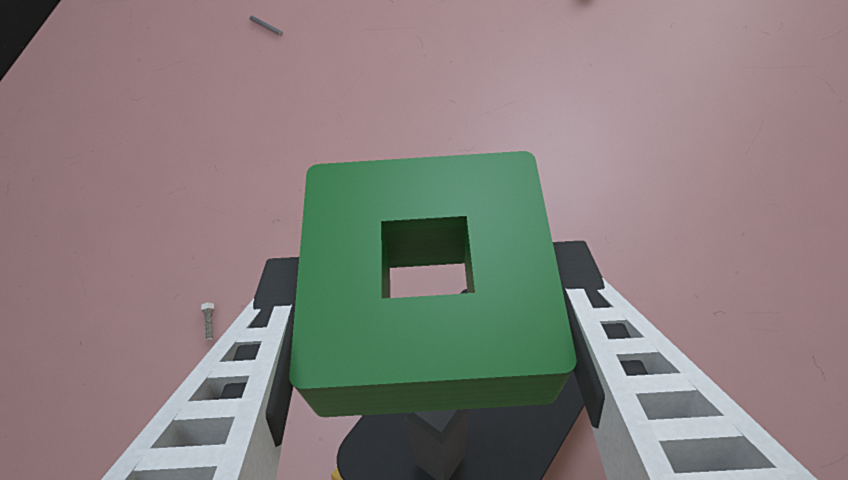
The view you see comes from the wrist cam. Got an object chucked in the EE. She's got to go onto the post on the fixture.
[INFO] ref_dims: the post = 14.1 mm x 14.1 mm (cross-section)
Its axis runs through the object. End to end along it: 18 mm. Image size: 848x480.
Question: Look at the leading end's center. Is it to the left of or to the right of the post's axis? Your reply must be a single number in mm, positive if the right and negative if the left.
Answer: -0.3
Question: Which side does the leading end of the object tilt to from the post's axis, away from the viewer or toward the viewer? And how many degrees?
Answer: away, 3°
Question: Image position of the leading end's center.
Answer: [429, 299]
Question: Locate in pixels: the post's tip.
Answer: [437, 408]
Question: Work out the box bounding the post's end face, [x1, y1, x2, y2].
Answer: [413, 385, 460, 432]
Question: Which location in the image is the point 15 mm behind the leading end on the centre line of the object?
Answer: [426, 263]
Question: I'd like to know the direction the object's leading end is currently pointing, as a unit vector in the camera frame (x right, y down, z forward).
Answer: [0.04, 0.53, 0.85]
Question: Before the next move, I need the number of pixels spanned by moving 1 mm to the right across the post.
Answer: 3.3
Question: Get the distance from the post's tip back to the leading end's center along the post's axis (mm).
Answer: 66.1 mm
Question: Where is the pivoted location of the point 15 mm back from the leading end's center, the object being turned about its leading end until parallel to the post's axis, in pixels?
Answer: [426, 259]
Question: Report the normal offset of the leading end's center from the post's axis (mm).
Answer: 1.0 mm
